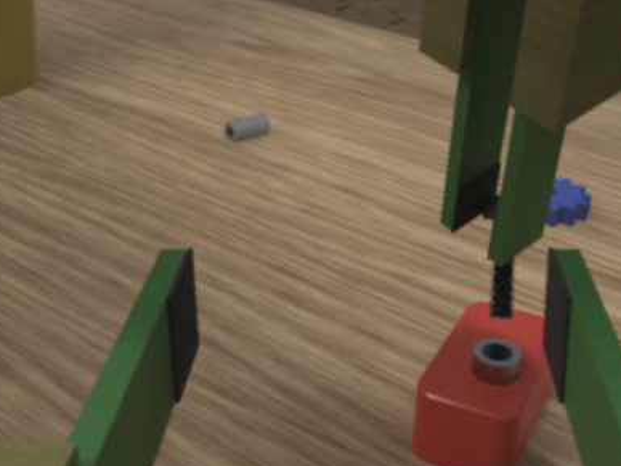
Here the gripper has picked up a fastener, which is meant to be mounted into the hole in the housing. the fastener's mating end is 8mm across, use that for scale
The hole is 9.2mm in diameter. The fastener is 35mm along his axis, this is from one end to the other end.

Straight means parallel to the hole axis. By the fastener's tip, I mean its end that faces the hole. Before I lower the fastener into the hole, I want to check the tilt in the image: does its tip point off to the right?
Yes
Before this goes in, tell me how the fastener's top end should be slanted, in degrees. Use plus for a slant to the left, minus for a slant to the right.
-4.5°
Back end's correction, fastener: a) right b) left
a
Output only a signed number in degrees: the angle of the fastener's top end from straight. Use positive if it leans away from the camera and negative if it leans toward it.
27.1
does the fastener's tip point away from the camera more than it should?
no
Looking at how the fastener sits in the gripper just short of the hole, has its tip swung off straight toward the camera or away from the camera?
Its tip has swung 27.1° toward the camera.
